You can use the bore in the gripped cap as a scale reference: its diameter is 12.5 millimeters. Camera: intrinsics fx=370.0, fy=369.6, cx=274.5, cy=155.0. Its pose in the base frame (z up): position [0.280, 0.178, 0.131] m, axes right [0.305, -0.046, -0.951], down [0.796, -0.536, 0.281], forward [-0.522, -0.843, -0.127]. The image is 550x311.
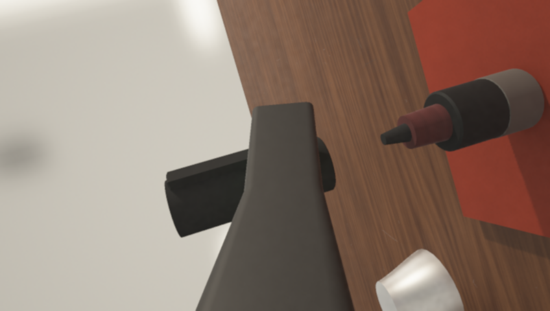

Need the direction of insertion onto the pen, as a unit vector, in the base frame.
[0.00, 0.00, -1.00]

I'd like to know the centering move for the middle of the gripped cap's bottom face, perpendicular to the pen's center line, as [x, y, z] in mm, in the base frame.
[-1.5, 0.6, 0.0]

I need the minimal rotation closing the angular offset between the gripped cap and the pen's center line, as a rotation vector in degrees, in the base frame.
[1, -1, 0]

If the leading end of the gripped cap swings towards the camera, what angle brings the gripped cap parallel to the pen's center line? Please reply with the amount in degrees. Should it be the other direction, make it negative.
1

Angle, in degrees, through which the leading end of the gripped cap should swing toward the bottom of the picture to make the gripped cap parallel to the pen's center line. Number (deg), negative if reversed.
0

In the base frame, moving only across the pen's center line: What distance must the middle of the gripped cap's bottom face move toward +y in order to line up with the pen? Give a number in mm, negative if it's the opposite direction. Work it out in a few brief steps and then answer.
Move toward the bottom of the picture ≈ -1.6 mm, along [0.88, -0.48, 0.00]
Move further from the camera ≈ 0.2 mm, along [-0.48, -0.88, 0.00]
y: -1.6 × -0.48 + 0.2 × -0.88 = 0.6 mm
=> 0.6

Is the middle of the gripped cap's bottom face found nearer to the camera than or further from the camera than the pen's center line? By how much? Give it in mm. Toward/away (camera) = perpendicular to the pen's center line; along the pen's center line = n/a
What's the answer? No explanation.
Nearer, 0.2 mm
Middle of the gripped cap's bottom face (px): (324, 163)
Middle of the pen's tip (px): (383, 139)
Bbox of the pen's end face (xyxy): [380, 133, 386, 145]
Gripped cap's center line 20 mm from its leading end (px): (256, 183)
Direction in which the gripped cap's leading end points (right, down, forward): [0.95, -0.28, 0.15]
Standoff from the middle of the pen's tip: 18.5 mm
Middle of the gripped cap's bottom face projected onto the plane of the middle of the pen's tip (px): (385, 144)
